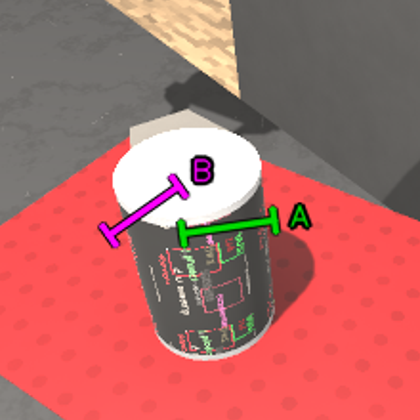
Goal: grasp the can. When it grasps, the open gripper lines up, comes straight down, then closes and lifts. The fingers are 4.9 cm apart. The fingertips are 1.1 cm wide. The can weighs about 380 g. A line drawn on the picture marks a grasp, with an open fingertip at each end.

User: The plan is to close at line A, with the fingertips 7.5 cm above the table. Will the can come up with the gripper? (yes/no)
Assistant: no
